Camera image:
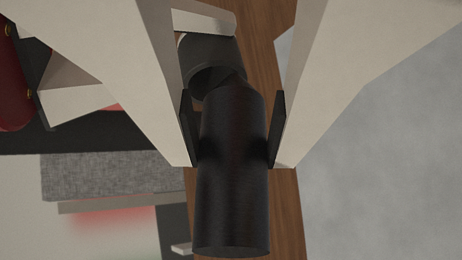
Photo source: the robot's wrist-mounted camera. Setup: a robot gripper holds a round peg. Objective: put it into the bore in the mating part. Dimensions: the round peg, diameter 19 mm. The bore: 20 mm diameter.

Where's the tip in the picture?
[234, 77]
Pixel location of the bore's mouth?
[214, 85]
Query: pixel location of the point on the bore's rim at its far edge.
[219, 101]
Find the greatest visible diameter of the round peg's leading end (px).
14 px
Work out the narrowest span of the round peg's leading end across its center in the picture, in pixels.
9 px
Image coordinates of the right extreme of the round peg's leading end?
[241, 77]
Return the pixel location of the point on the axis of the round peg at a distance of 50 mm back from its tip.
[231, 232]
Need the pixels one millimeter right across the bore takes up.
2.7
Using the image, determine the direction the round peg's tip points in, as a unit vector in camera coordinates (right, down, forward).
[0.02, -0.90, 0.44]
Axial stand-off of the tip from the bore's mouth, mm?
7.1 mm
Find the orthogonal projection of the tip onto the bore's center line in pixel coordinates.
[217, 100]
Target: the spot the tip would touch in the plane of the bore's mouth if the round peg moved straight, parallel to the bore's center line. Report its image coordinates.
[230, 63]
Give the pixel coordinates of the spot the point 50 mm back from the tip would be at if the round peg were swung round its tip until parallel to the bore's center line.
[271, 228]
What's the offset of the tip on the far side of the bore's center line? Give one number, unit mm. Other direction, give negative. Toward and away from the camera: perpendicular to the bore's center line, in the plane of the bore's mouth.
-9.5
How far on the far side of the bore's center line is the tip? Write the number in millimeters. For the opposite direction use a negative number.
-9.5
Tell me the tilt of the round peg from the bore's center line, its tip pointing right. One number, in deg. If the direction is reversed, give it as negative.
11
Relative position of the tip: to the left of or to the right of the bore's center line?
Right
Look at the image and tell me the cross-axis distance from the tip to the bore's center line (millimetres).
11.9 mm
